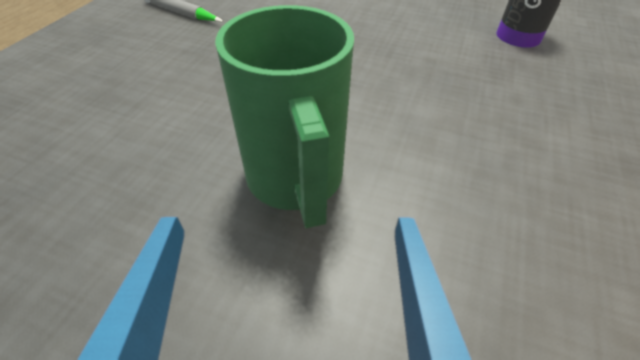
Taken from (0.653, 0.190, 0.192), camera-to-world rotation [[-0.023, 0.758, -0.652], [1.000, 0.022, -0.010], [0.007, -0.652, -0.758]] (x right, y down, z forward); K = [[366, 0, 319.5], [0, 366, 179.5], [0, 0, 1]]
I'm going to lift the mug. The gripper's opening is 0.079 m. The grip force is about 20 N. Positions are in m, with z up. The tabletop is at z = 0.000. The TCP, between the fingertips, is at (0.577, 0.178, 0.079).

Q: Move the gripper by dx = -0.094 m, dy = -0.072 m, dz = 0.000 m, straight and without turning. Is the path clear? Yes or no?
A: No

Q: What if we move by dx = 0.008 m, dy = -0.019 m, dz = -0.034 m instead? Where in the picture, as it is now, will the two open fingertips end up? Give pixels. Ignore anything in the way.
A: (154, 283) and (340, 284)

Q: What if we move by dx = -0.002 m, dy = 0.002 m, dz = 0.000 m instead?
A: (188, 218) and (401, 219)

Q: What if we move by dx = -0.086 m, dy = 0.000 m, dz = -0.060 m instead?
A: (243, 165) and (365, 165)

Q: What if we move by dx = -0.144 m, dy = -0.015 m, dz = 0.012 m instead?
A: (214, 11) and (346, 11)
